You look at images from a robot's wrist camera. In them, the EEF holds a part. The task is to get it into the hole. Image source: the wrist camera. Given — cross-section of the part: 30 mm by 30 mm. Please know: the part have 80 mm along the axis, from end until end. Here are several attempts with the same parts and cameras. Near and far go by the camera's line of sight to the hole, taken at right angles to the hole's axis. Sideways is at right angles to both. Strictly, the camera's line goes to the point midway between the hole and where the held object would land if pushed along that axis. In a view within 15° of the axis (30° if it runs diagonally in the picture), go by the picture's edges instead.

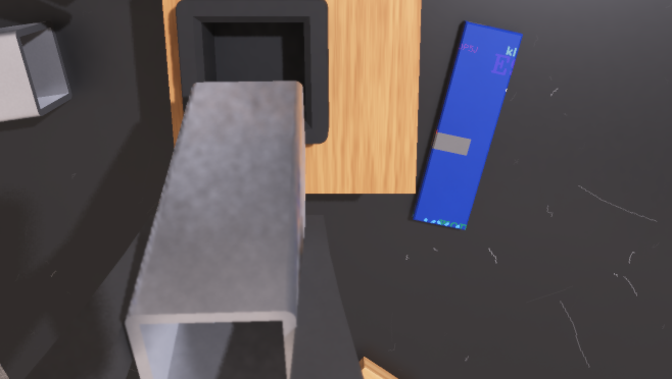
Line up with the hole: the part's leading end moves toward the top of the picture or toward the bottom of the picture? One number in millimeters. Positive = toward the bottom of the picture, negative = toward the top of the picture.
-12.0
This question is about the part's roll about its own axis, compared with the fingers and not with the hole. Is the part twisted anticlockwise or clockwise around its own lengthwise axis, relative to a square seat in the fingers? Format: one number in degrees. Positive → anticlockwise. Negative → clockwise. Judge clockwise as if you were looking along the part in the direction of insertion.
-0.4
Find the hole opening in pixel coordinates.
(253, 74)
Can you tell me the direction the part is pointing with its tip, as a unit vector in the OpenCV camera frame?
[-0.04, -0.59, 0.81]

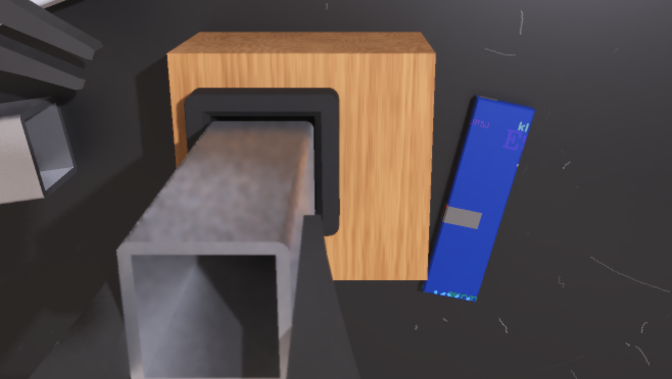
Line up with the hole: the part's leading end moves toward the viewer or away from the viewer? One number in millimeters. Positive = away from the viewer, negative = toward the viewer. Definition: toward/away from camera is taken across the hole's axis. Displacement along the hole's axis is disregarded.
0.0
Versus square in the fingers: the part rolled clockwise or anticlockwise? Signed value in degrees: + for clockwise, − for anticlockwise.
0.0
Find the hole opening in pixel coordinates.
(263, 167)
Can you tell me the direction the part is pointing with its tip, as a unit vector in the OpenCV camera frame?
[0.00, -0.30, 0.95]

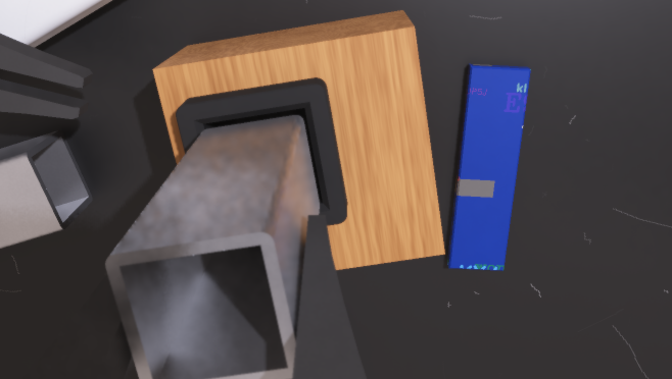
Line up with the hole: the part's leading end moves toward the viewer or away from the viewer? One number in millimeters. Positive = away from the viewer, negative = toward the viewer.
0.1
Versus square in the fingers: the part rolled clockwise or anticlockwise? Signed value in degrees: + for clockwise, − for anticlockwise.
-9.3
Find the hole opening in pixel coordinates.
(263, 166)
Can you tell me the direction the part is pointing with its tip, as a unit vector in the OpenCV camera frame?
[0.00, -0.30, 0.95]

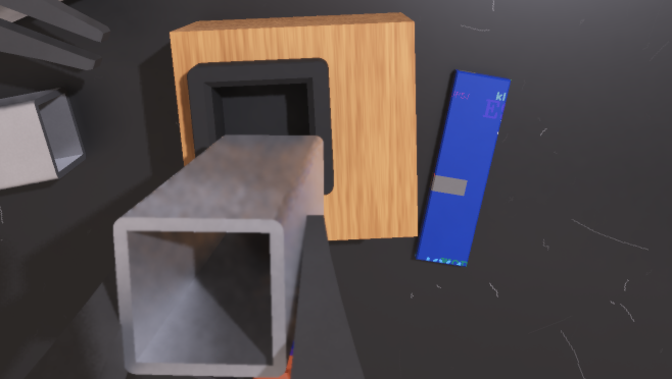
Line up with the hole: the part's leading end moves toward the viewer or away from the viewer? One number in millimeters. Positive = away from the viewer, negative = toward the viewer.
-7.9
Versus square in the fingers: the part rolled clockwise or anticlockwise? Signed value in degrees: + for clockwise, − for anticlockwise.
0.0
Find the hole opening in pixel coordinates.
(261, 132)
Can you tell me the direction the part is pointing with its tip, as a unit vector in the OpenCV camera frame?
[0.05, -0.20, 0.98]

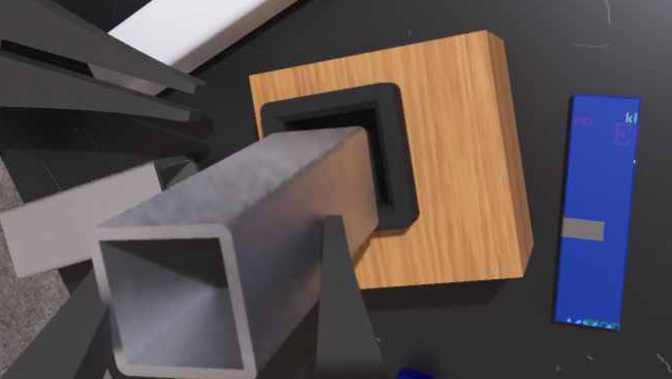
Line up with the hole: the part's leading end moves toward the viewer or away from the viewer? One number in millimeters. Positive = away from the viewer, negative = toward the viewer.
0.6
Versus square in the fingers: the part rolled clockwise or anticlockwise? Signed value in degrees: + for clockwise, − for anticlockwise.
-8.3
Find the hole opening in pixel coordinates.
(333, 163)
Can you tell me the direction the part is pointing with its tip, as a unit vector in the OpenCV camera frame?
[0.31, -0.24, 0.92]

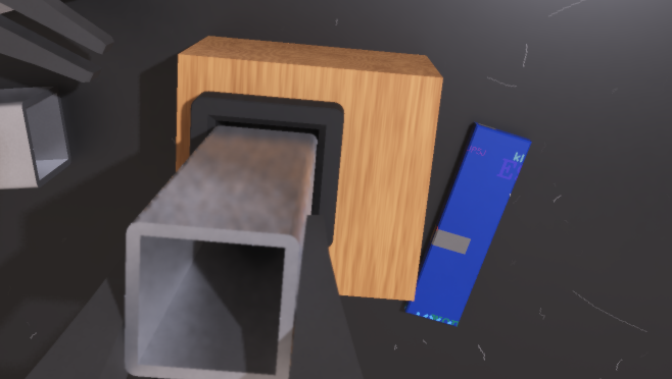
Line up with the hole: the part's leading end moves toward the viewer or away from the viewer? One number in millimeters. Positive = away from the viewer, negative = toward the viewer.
-0.1
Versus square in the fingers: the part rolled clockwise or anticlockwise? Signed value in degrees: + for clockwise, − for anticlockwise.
5.4
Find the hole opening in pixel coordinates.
(263, 175)
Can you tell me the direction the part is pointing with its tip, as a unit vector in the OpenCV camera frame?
[-0.01, -0.24, 0.97]

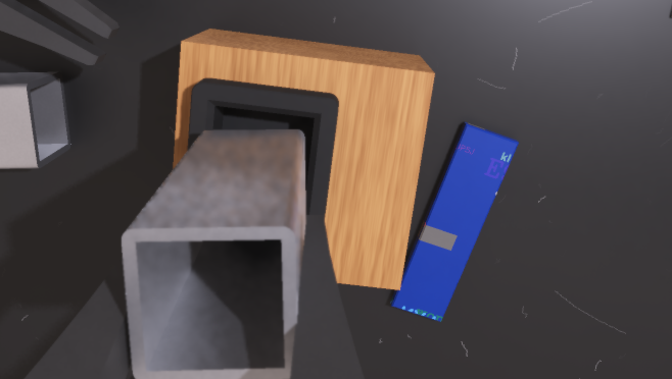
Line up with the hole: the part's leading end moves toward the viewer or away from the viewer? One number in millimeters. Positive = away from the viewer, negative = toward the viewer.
-2.3
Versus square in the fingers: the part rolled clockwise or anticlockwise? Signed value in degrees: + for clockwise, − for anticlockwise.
0.0
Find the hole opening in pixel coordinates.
(259, 161)
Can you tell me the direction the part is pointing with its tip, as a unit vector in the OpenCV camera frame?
[-0.04, -0.24, 0.97]

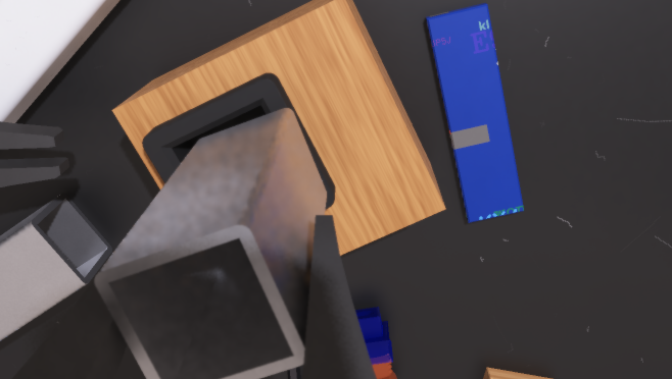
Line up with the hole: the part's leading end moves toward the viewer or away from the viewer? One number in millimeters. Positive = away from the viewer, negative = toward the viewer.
5.7
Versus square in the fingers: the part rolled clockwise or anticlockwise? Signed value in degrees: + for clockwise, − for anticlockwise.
-20.5
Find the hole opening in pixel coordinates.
(239, 172)
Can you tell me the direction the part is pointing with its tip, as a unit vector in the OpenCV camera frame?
[0.01, -0.31, 0.95]
